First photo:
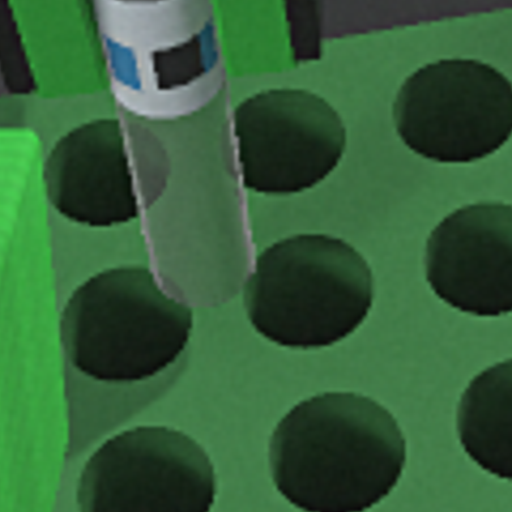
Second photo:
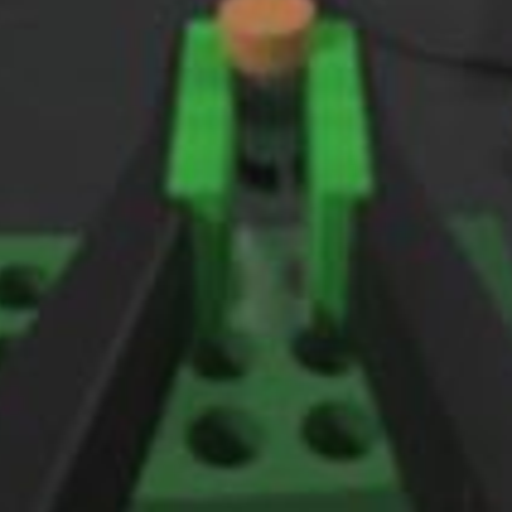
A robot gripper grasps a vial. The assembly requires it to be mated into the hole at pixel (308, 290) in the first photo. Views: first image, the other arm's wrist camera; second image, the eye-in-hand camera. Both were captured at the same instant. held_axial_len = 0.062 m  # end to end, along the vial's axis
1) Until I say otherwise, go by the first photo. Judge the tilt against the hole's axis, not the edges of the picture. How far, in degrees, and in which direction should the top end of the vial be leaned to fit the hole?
2° to the left
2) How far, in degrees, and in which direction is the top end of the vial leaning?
2° to the right
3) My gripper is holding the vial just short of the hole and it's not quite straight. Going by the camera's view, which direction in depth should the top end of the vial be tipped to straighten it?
Toward the camera
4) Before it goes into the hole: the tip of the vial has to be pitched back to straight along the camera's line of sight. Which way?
Away from the lens
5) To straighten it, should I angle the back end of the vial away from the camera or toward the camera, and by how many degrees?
Toward the camera, 3 degrees
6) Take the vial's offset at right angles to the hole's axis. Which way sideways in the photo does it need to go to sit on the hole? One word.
right
